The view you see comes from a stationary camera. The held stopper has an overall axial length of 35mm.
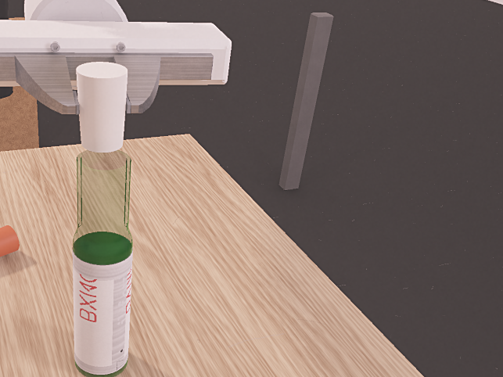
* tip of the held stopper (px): (102, 143)
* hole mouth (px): (104, 159)
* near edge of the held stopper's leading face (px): (102, 152)
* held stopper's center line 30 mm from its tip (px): (102, 81)
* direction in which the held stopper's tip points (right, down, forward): [-0.06, 0.85, 0.53]
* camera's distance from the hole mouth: 28.6 cm
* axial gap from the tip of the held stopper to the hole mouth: 5.6 mm
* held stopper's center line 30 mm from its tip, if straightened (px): (102, 81)
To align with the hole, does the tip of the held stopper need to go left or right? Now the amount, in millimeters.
right, 0.9 mm
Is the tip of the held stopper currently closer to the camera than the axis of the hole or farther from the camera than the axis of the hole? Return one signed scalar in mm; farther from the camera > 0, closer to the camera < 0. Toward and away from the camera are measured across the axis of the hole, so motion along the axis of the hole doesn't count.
5.2
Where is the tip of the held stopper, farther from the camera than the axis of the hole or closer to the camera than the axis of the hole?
farther
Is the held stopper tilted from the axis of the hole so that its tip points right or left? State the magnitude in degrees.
right, 1°
